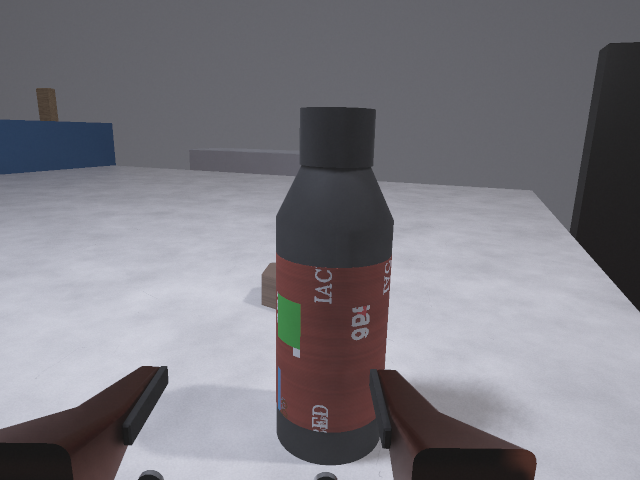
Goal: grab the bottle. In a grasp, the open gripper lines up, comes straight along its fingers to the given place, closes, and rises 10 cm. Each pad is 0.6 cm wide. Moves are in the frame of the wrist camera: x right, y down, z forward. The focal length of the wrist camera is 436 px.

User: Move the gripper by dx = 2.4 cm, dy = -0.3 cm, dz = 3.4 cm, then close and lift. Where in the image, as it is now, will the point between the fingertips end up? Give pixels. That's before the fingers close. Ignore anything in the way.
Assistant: (336, 342)

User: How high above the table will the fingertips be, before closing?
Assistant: 4.4 cm

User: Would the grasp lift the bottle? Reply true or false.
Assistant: true
